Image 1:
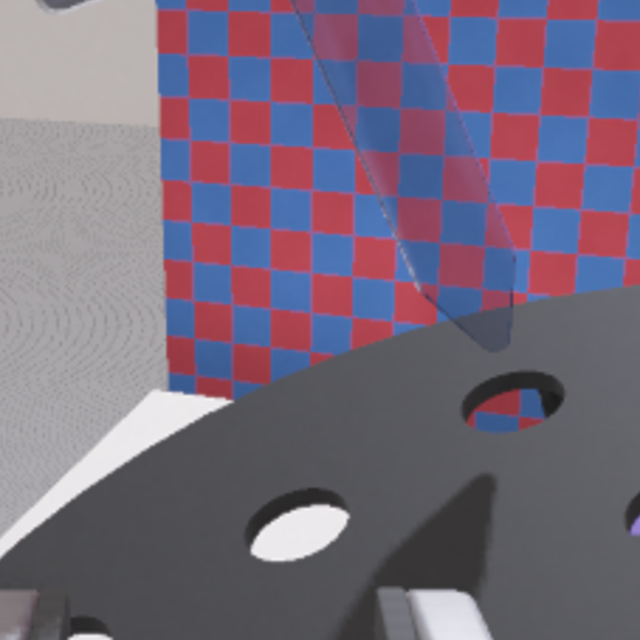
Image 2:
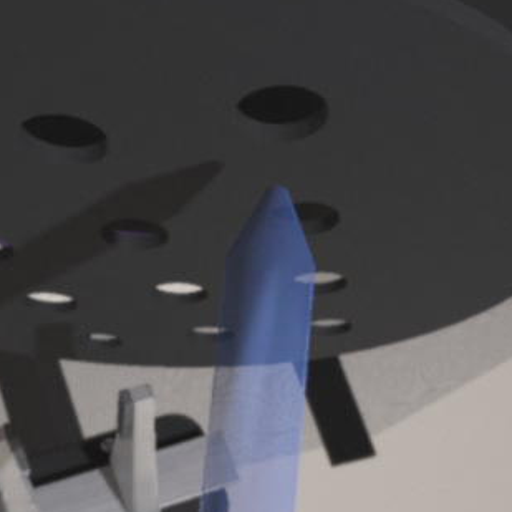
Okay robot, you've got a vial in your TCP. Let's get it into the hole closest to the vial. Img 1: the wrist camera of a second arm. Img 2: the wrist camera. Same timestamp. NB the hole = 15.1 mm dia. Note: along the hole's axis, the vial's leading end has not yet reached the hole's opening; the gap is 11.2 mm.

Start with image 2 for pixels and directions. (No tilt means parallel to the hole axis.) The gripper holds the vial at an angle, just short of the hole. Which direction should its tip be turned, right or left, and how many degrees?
Left, 5 degrees
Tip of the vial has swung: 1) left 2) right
2
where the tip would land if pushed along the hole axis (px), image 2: [276, 125]
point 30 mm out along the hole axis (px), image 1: [461, 219]
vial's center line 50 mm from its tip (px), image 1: [358, 15]
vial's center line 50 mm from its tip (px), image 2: [248, 499]
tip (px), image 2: [276, 192]
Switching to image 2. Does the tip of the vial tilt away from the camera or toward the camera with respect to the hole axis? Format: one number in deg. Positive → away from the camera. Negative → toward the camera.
+5
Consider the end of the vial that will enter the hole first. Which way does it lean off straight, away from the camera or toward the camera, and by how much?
Away from the camera, 5°
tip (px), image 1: [498, 345]
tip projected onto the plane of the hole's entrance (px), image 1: [516, 410]
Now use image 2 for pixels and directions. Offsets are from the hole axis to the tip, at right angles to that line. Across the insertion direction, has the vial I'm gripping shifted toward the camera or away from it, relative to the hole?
It has shifted away from the camera.
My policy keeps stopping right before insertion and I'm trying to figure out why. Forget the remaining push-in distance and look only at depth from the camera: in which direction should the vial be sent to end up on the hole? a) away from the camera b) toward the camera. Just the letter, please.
b
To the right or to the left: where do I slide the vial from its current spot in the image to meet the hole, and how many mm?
To the right, 1 mm
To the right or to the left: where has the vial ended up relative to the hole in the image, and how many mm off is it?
To the left, 1 mm
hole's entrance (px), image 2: [281, 115]
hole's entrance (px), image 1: [512, 400]
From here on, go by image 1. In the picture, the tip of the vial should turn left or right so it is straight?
left
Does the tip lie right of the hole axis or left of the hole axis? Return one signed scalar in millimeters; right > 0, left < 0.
0
